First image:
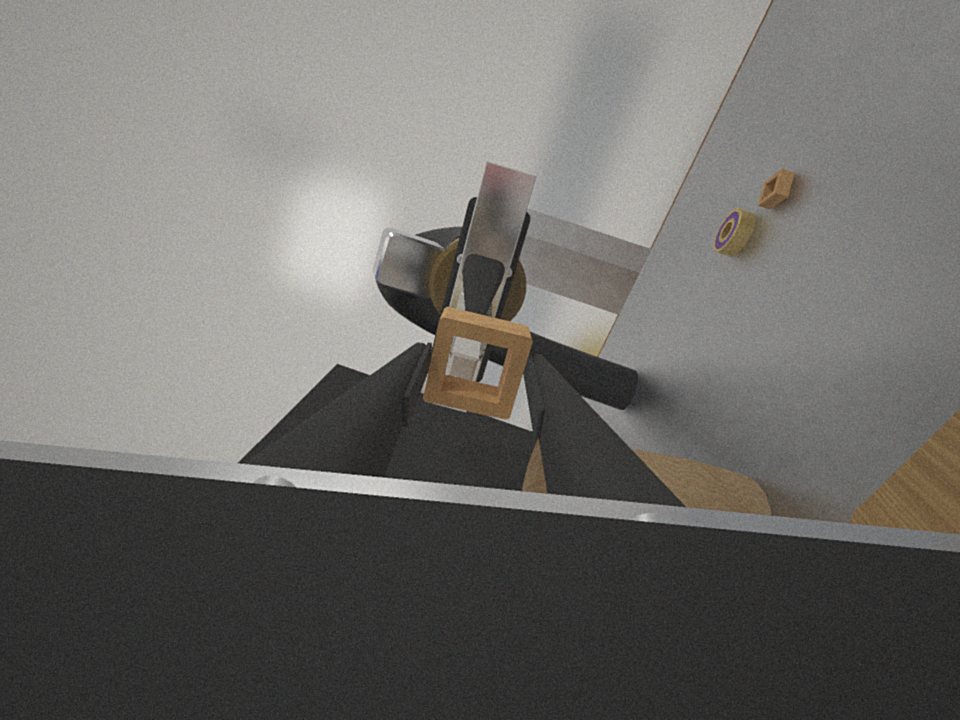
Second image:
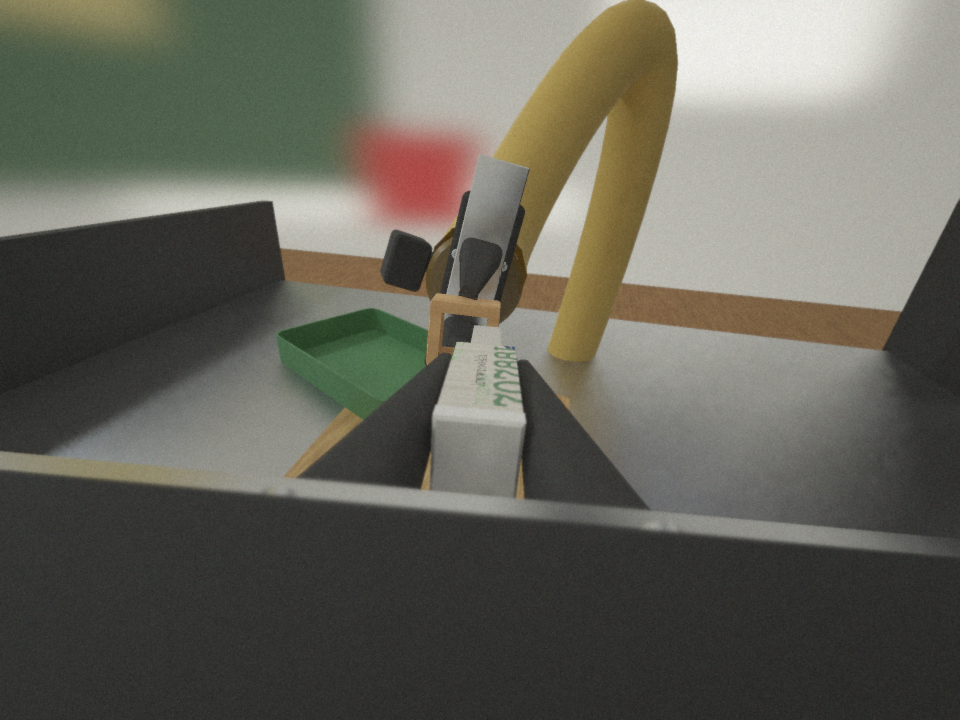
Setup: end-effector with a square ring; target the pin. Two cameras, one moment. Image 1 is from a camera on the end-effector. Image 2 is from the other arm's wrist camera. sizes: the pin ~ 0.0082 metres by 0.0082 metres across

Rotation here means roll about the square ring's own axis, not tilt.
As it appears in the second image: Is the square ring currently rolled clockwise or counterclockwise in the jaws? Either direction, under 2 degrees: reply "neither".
counterclockwise
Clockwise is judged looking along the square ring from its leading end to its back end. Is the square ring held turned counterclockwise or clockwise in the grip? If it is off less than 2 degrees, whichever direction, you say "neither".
counterclockwise
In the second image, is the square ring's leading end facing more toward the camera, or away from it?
toward
